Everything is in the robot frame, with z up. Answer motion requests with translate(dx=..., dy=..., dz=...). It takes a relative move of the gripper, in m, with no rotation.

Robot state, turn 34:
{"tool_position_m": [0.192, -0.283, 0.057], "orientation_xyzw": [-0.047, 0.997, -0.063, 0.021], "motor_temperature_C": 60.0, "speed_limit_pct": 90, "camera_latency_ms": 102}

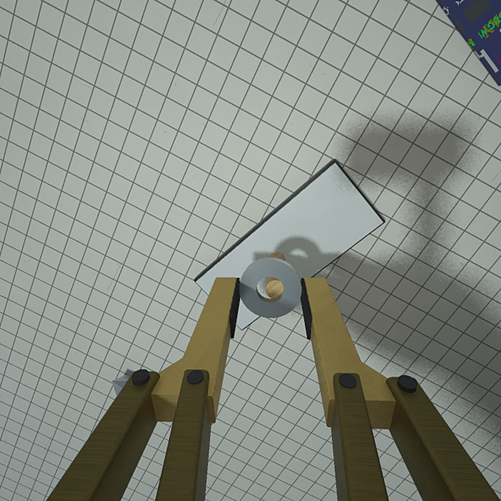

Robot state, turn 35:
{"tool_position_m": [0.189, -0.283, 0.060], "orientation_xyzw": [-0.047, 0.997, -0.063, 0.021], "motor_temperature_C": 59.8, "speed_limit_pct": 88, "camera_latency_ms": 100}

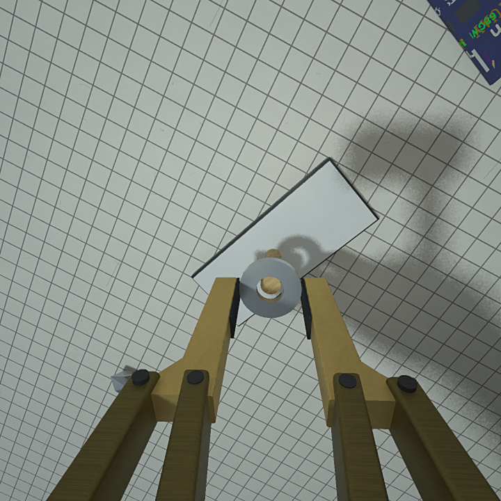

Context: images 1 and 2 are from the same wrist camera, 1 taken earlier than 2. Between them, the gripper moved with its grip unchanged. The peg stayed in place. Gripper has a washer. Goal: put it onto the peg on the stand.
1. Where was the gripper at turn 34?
[0.192, -0.283, 0.057]
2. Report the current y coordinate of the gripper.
-0.283
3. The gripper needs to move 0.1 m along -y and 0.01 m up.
translate(dx=0.000, dy=-0.100, dz=0.010)
